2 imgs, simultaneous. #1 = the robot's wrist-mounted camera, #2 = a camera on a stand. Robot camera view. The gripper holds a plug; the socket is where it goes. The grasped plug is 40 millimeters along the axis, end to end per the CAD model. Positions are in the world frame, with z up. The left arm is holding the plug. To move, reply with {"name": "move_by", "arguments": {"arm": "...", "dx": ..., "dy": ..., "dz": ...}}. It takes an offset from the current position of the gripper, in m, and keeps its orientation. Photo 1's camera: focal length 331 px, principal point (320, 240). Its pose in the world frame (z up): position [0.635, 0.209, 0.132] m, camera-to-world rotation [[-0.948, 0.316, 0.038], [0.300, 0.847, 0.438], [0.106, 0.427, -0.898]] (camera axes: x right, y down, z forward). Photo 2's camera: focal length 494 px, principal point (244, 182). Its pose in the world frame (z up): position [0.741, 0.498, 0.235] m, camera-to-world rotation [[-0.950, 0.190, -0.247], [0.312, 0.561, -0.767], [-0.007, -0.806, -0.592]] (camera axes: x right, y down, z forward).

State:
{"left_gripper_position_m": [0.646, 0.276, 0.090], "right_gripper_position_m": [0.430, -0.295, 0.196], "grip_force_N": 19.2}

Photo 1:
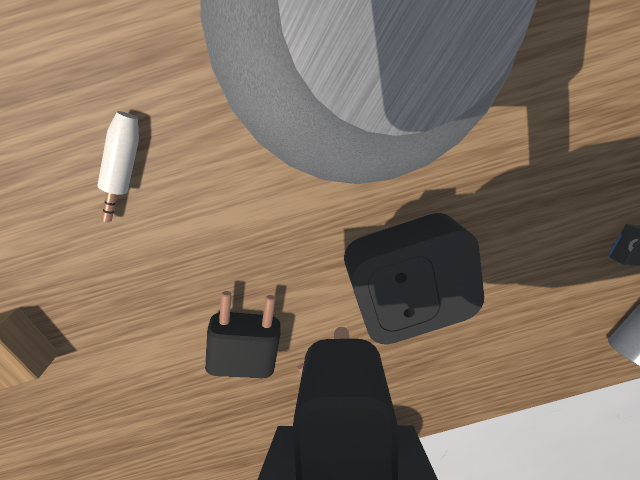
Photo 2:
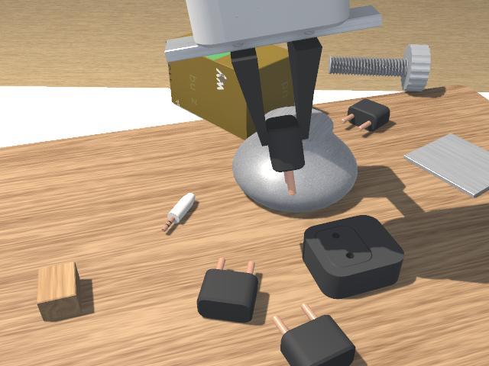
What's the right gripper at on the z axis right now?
0.196
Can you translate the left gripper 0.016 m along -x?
{"name": "move_by", "arguments": {"arm": "left", "dx": -0.016, "dy": 0.000, "dz": 0.000}}
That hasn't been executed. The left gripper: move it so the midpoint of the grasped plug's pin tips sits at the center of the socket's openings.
{"name": "move_by", "arguments": {"arm": "left", "dx": -0.030, "dy": 0.017, "dz": -0.040}}
